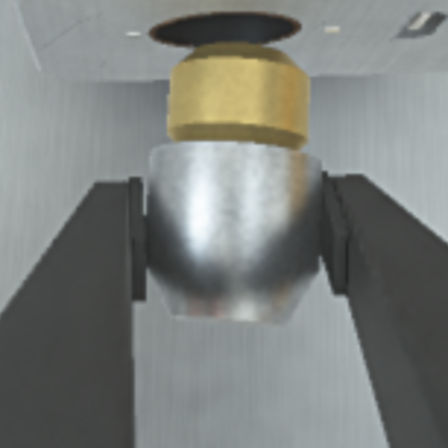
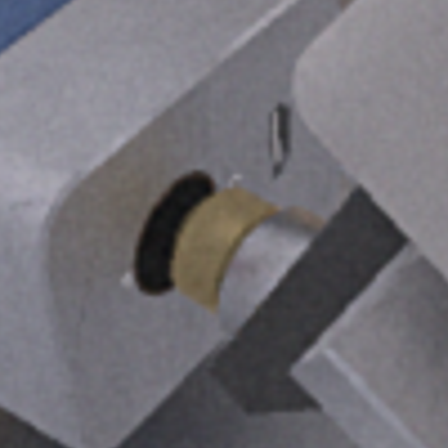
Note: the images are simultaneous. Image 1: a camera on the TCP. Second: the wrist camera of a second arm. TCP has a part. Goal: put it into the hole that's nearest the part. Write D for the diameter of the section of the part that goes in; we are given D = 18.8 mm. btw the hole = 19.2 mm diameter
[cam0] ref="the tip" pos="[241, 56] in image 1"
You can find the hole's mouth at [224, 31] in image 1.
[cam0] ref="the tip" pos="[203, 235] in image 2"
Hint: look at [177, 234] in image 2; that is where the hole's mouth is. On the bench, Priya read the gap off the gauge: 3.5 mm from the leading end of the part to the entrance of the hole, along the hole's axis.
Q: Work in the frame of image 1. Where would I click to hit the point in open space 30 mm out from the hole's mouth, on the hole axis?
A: [236, 257]
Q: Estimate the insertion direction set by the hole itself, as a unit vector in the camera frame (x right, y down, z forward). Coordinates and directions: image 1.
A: [-0.02, -0.95, 0.30]
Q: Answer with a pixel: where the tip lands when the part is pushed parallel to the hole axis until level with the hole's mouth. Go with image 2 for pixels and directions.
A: [185, 226]
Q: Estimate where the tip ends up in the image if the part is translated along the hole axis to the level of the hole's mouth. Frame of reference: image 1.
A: [239, 30]
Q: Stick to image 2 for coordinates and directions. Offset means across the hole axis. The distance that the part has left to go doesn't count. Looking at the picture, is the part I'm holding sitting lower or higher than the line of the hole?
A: higher
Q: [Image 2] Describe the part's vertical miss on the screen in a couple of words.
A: Too far up
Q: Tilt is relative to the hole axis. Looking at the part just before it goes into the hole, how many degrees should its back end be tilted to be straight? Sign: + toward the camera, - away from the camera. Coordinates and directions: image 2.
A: -6°
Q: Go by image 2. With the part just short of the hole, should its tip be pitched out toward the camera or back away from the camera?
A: Out toward the camera
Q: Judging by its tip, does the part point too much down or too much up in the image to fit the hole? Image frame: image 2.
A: up
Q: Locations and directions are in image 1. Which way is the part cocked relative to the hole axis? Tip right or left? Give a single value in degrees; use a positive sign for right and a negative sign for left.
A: 6
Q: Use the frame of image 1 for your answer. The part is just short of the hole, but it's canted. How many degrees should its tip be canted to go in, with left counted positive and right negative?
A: +6°
